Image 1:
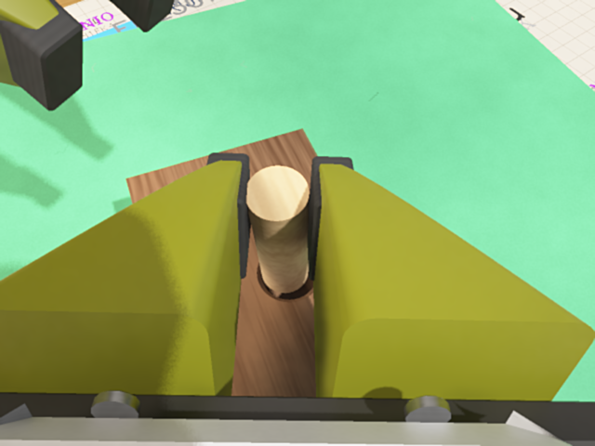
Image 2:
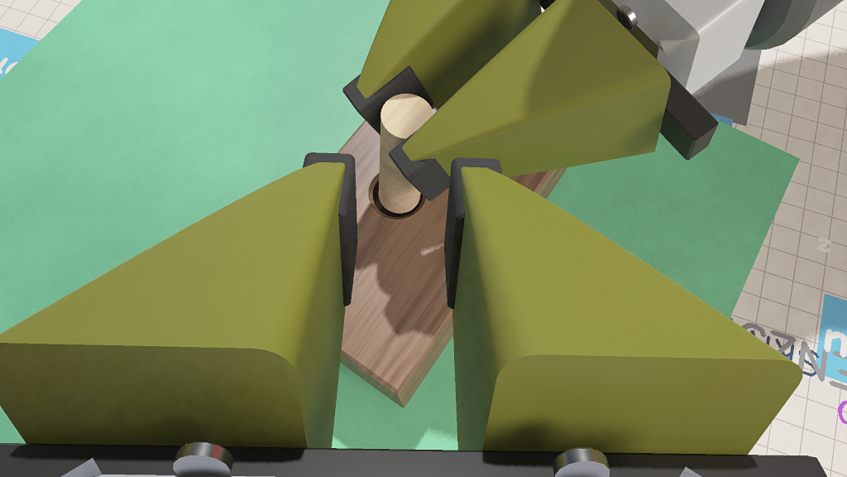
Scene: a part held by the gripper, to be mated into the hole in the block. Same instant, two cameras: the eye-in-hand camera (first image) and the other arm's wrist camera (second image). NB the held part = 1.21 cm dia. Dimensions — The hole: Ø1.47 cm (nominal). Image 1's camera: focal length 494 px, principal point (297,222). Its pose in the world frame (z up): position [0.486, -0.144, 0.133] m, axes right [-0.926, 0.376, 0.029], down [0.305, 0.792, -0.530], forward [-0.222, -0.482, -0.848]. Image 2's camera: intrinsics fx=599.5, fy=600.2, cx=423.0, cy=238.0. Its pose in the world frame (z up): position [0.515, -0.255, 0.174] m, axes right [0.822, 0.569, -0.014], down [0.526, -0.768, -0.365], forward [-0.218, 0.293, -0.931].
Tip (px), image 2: (399,194)
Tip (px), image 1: (284,270)
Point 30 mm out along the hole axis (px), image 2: (390,138)
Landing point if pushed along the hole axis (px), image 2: (399,195)
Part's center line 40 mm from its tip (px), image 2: (407,116)
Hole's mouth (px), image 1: (289,272)
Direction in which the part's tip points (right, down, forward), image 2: [-0.08, 0.37, 0.92]
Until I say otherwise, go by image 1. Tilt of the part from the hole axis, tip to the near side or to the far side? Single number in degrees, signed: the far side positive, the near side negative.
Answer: 5
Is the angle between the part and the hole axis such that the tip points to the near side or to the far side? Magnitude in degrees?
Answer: Far side, 5°
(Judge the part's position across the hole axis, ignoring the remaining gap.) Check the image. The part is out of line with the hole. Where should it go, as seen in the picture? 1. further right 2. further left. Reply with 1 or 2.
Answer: 1
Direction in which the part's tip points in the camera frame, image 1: [0.01, 0.45, 0.89]
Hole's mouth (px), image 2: (397,192)
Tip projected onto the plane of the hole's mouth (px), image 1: (284,272)
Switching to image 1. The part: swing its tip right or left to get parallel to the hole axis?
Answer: Left
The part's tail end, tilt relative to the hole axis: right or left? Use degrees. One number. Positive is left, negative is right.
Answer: 2
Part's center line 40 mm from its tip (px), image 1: (277,193)
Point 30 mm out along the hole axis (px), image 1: (291,209)
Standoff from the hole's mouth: 0.7 mm
